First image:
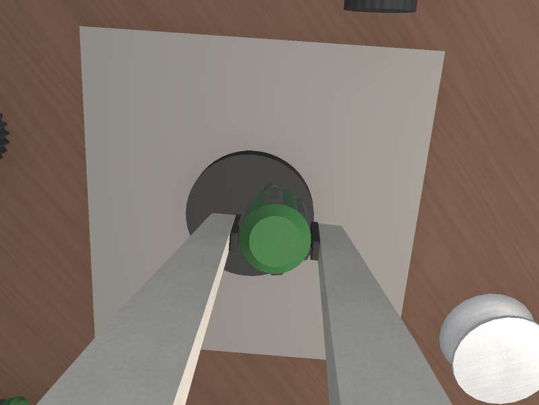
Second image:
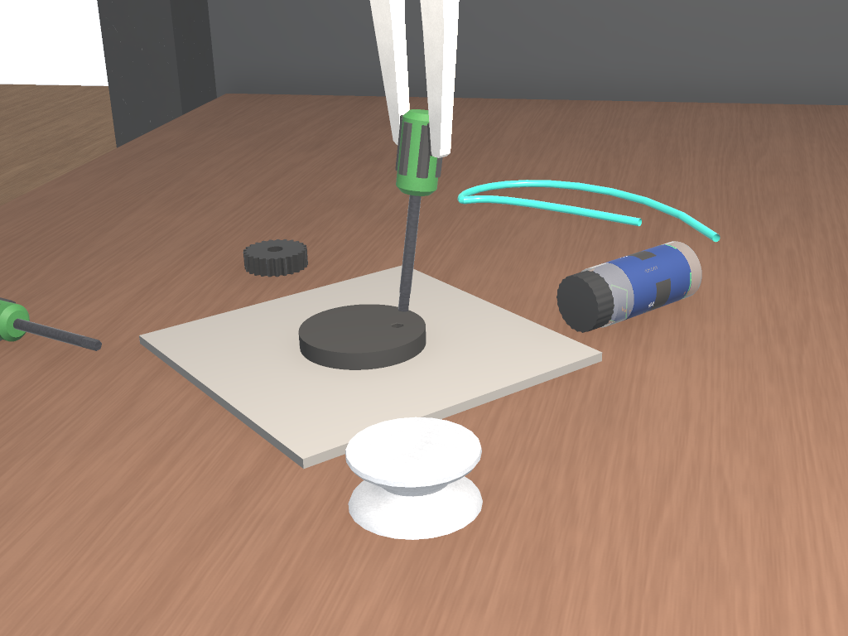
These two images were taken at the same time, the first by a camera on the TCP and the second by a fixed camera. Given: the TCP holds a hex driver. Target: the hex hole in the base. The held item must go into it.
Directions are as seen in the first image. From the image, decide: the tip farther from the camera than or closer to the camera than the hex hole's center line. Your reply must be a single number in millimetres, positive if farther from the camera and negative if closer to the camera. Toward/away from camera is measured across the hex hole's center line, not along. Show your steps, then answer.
The first image: tip at [274, 190], hex hole at [269, 189]
The second image: tip at [403, 310], hex hole at [397, 325]
Let g be the gap along the axis, d the offset away from the first image's camera, and s the offset to the right in the first image
s ≈ 2.3 mm
In the first image it looks 0.0 mm out along the axis: 0.29 g + 0.96 d - 0.01 s = 0.0
In the second image it looks 7.7 mm out along the axis: 0.92 g - 0.19 d - 0.33 s = 7.7
Solving: g = 8.7 mm, d = -2.6 mm
Answer: -2.6
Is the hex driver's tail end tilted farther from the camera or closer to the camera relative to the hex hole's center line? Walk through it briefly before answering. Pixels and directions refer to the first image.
If it were straight, the hex driver would be seen about 17° from end-on
It's seen about 8° from end-on
Its tail end leans 17 - 8 = 9° closer to the camera, so its tip points farther from the camera
Answer: closer
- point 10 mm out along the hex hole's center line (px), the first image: [269, 195]
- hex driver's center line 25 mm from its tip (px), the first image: [274, 198]
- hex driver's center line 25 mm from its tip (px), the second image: [407, 265]
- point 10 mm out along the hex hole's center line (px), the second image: [396, 307]
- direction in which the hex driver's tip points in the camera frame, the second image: [-0.11, 0.94, 0.31]
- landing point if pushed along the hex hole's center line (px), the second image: [403, 325]
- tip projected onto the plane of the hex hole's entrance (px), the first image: [275, 185]
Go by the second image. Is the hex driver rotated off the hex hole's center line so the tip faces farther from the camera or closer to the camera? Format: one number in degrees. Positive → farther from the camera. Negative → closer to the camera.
-4
